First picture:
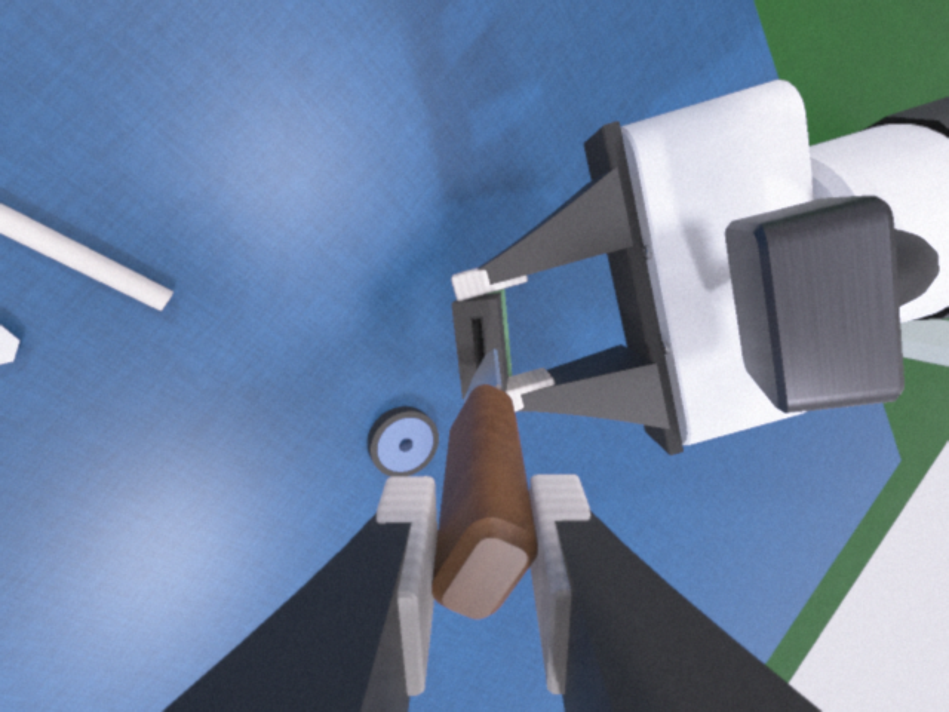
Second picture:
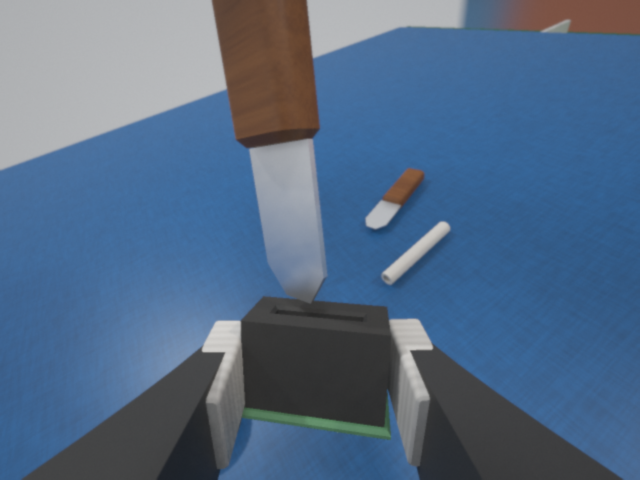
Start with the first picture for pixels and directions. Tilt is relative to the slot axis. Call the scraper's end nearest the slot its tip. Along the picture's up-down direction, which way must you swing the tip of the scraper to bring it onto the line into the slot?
Downward

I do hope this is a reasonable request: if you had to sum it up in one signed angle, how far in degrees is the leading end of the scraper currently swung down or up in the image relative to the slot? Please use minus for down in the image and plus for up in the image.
+6°

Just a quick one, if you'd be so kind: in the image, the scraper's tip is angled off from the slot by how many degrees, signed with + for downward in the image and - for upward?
-6°

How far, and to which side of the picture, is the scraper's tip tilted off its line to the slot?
6° to the left

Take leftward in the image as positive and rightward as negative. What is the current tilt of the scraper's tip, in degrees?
6°

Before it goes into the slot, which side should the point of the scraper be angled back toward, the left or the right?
It should be angled back toward the right.

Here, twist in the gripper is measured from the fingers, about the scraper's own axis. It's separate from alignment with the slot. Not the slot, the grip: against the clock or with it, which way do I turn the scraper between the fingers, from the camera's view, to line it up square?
against

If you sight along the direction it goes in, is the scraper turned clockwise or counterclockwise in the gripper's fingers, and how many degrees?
Clockwise, 29 degrees

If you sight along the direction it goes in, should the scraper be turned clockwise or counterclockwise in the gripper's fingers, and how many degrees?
Counterclockwise, 29 degrees

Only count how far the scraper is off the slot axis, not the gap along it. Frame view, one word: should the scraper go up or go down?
up

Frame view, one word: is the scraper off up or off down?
down

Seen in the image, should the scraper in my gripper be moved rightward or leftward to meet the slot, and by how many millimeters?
Leftward, 0.9 mm

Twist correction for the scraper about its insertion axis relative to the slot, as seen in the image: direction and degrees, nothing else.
counterclockwise 34°

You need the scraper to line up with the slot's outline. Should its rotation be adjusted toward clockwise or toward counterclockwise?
It should be adjusted toward counterclockwise.
